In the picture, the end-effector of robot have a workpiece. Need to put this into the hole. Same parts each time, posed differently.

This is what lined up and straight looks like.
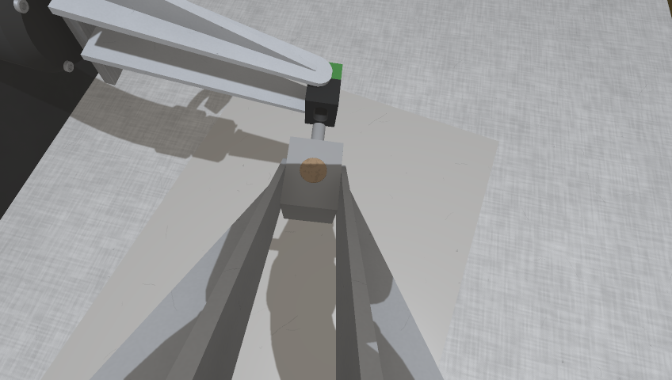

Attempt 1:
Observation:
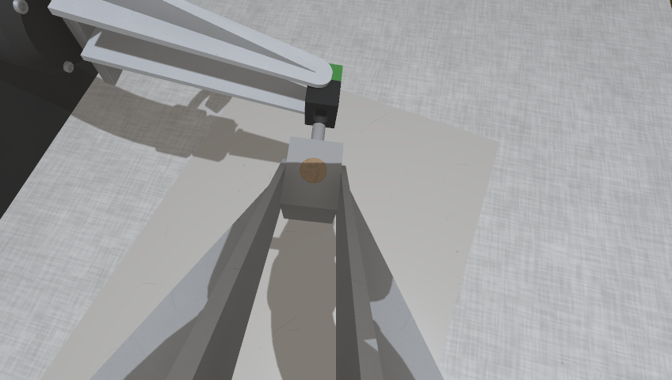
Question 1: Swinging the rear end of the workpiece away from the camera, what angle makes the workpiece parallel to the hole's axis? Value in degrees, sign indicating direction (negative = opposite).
0.2

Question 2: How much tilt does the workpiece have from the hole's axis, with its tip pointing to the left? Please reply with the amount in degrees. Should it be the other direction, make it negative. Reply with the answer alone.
0.3

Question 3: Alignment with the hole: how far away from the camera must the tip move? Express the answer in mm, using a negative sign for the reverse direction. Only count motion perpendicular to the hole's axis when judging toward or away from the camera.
0.0

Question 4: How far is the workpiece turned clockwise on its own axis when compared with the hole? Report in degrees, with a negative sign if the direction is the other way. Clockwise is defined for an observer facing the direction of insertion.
0.0

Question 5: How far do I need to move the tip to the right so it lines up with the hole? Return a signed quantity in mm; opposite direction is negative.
0.0

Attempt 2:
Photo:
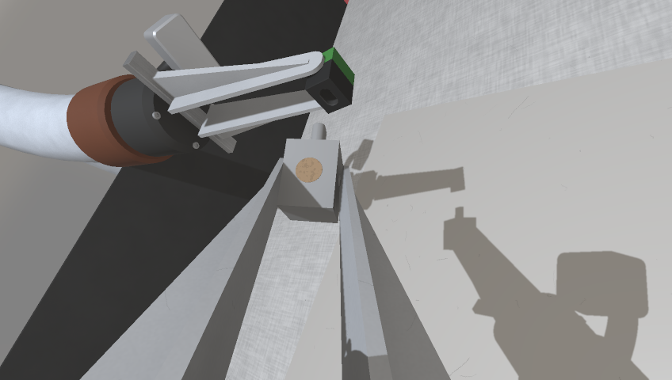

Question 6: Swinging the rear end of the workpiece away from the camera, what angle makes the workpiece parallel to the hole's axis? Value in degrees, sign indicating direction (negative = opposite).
-8.5

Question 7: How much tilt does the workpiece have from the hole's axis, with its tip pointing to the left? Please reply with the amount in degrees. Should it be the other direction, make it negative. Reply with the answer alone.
2.1

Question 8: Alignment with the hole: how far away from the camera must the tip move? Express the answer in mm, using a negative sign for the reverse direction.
1.9

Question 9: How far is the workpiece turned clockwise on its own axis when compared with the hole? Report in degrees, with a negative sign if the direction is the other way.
30.9

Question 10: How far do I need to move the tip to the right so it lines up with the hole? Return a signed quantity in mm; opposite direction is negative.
1.8

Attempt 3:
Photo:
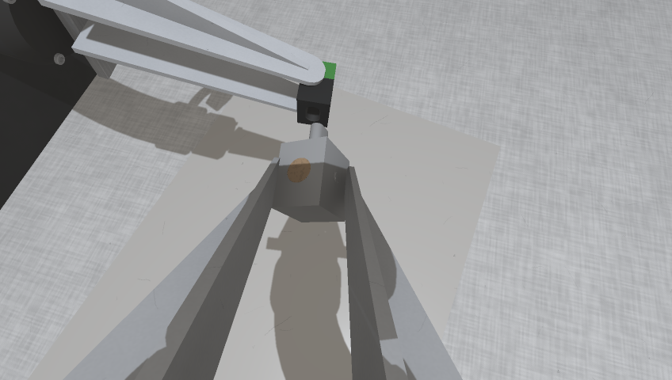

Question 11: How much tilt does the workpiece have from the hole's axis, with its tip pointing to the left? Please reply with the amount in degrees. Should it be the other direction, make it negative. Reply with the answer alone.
1.7

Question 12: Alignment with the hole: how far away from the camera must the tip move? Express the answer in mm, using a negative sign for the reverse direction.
-1.4

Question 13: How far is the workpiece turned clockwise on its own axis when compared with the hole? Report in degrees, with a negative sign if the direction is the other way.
-30.5

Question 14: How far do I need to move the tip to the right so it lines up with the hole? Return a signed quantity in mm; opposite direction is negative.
-4.5

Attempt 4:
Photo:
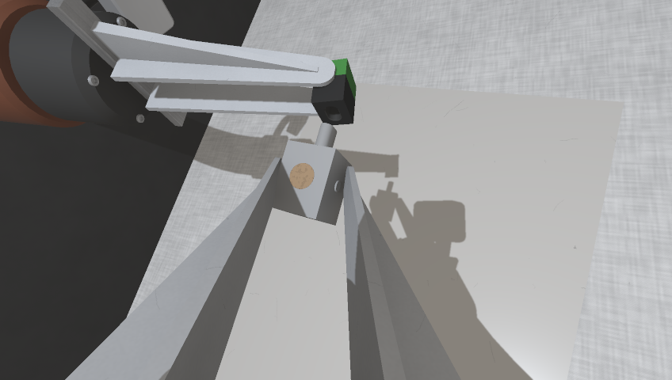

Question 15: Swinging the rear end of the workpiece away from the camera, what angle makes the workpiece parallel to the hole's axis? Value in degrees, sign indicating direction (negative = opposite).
-12.4

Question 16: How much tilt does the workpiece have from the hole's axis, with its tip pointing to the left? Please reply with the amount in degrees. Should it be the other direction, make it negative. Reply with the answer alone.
-9.6

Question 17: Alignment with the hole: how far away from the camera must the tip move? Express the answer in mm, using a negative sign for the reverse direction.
2.6

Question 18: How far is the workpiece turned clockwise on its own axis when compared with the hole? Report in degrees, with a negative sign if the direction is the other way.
-1.1

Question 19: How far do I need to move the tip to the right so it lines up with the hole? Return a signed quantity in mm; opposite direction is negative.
1.1

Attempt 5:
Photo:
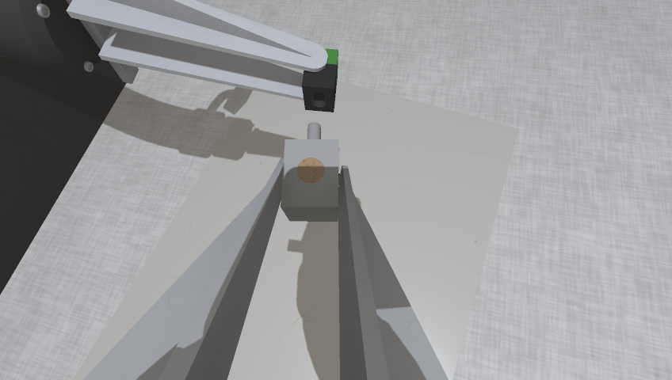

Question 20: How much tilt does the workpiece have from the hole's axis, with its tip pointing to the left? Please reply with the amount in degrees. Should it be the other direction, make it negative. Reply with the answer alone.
4.8

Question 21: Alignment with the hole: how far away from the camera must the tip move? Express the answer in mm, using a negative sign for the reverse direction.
2.0

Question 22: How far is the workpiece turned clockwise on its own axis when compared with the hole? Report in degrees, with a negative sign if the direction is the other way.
-0.9

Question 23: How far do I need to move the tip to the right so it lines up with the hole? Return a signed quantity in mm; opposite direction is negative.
0.2

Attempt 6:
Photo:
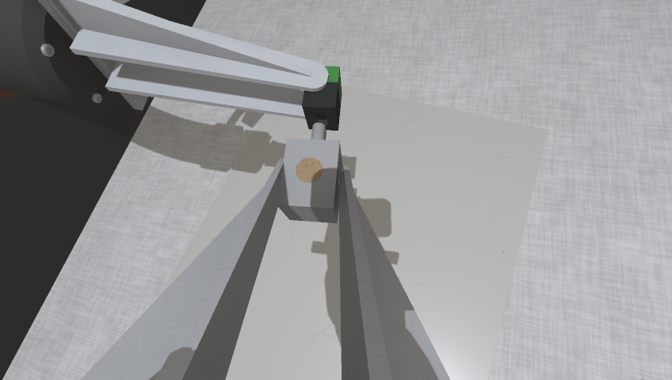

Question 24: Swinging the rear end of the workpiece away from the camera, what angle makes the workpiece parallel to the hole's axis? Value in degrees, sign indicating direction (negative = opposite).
0.0

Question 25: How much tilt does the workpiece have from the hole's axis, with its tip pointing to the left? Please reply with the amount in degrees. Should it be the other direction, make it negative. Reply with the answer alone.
0.0

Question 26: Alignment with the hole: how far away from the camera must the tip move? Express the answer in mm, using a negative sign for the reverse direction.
0.0

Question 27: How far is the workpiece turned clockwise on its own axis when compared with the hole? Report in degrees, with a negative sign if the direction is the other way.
0.0

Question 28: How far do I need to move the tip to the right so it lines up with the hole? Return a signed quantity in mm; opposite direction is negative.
0.1

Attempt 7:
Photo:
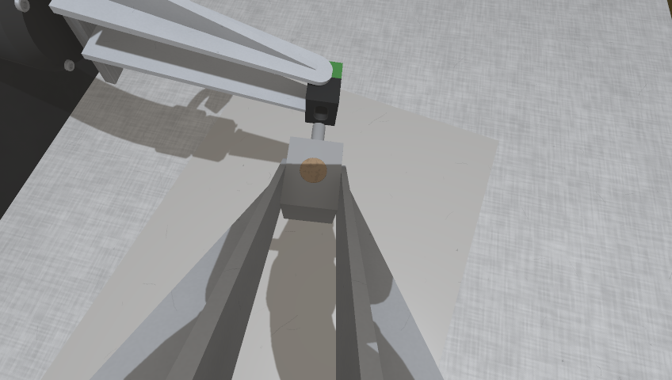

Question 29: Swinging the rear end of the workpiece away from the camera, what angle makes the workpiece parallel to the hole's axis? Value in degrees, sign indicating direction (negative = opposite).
0.0

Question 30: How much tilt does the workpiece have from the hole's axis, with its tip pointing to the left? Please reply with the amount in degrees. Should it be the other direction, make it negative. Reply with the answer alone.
0.0

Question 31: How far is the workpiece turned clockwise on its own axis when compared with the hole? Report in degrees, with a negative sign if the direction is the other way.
0.0

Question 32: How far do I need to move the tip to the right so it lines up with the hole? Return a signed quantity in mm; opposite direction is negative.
0.1
